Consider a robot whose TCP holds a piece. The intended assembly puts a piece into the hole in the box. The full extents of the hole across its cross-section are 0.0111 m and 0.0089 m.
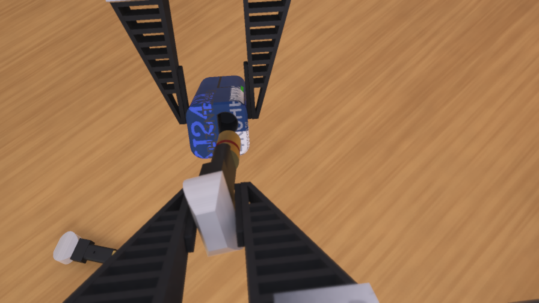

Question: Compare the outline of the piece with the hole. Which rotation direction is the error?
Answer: Counterclockwise
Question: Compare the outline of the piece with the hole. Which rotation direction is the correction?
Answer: Clockwise
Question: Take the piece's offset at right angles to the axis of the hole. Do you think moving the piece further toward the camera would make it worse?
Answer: No
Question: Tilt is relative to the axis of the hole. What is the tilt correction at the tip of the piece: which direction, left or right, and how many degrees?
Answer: Left, 2°
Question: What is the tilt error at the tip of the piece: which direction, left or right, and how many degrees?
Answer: Right, 2°
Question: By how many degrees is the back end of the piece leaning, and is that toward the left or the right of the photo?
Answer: 2°, toward the left.
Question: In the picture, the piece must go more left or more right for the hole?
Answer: More left
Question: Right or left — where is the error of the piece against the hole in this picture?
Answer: Right
